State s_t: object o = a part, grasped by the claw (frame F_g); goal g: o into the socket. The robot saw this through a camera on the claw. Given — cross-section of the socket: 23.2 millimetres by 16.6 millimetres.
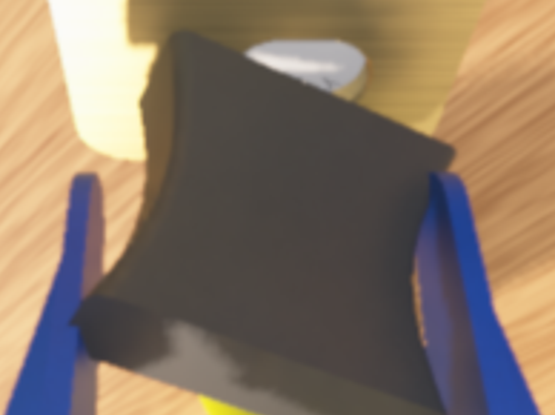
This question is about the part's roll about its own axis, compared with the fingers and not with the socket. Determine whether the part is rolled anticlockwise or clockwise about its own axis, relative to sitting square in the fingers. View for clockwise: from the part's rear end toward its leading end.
Clockwise

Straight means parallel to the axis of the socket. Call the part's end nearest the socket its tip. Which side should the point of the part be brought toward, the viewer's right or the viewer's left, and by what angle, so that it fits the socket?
The viewer's left, 12°

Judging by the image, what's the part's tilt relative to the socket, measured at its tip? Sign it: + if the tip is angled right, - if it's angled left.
12°

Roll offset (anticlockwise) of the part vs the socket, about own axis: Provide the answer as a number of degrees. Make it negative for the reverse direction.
-21

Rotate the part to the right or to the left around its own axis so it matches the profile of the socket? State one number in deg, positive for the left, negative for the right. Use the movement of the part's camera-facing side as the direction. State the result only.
+21

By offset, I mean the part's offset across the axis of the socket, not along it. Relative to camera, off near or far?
Far

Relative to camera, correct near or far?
Near

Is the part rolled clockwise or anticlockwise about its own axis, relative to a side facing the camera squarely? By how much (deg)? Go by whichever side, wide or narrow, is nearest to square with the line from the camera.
Clockwise, 20°
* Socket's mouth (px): (299, 80)
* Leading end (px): (298, 101)
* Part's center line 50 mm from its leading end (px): (248, 379)
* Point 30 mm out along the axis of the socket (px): (314, 230)
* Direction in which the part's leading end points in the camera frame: [0.20, -0.82, 0.53]
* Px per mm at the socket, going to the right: 6.0
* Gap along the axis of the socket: 2.6 mm
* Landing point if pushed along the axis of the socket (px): (297, 89)
